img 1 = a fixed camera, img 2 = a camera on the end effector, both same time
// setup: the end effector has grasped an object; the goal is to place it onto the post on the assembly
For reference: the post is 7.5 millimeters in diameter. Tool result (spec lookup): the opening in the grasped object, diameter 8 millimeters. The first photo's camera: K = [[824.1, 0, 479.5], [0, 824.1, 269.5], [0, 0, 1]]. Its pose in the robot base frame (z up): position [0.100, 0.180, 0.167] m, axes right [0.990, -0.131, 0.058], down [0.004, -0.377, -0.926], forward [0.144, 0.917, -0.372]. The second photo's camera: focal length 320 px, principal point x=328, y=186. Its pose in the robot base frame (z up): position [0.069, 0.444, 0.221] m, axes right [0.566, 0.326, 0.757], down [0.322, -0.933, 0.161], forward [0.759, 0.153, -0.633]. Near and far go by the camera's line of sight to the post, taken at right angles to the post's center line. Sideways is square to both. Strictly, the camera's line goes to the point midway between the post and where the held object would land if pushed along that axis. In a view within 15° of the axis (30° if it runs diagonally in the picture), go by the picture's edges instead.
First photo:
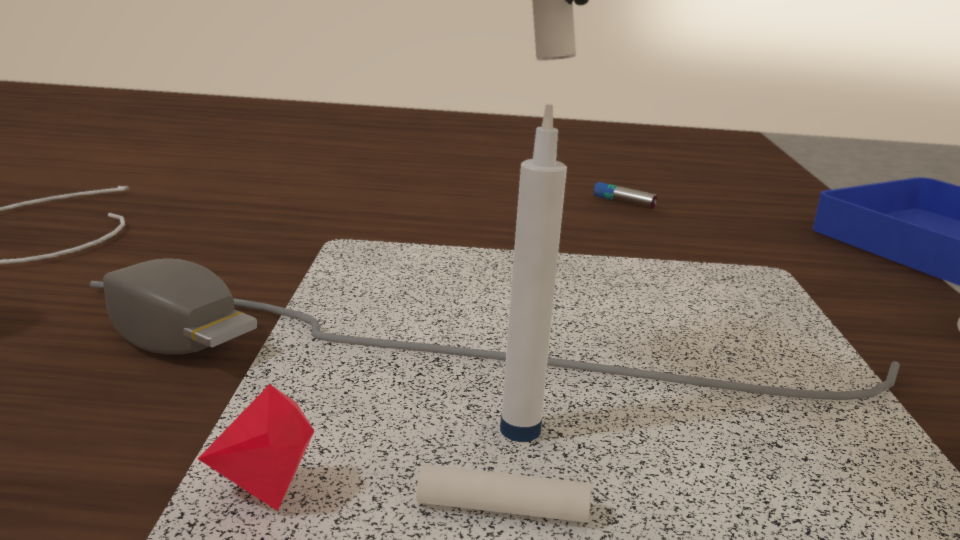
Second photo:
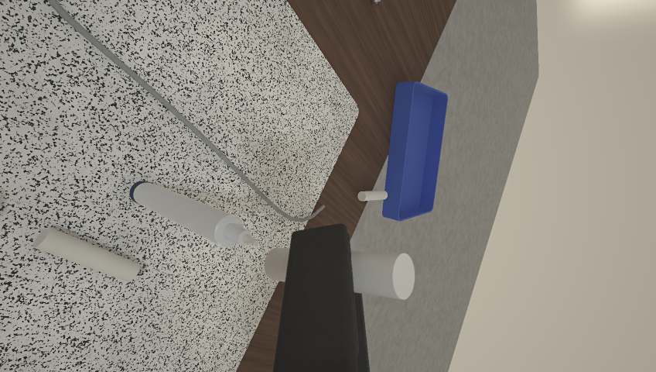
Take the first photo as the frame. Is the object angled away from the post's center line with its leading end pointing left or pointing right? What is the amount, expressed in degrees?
9° right
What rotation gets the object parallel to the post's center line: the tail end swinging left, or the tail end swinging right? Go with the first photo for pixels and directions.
right
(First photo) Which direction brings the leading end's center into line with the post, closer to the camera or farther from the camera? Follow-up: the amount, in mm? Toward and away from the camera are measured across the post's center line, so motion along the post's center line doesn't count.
4 mm farther
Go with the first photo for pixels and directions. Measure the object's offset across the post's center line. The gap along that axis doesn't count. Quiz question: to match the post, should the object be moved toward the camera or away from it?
Away from it
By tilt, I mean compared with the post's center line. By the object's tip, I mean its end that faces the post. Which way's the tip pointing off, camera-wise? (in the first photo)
Toward the camera.
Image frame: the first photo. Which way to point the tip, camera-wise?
Away from the camera.
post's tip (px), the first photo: x=549, y=105
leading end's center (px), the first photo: x=556, y=58
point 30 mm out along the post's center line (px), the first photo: x=558, y=4
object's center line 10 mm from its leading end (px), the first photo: x=553, y=23
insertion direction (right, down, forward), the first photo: [-0.06, 0.93, 0.37]
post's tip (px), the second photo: x=256, y=243
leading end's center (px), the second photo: x=276, y=263
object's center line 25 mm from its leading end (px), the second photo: x=325, y=268
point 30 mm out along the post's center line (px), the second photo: x=308, y=266
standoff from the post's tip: 15 mm
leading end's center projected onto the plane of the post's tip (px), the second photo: x=252, y=252
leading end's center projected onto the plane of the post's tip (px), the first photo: x=551, y=107
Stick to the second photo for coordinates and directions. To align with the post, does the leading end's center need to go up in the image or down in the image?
up
